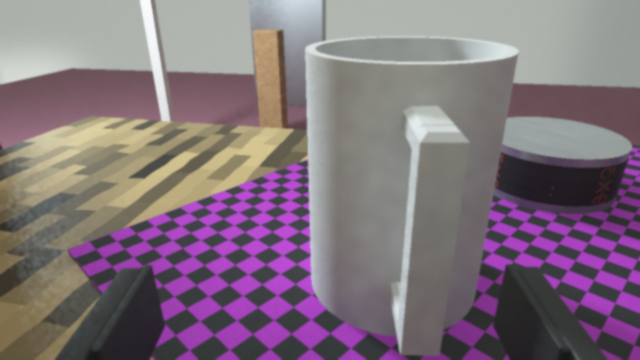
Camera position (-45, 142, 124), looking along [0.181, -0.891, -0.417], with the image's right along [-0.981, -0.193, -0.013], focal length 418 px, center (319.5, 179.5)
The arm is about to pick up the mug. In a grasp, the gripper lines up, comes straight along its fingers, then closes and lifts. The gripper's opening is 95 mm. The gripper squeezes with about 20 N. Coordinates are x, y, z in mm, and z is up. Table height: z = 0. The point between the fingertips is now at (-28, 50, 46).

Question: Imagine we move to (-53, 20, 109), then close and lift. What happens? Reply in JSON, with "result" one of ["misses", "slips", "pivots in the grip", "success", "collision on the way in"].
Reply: {"result": "misses"}
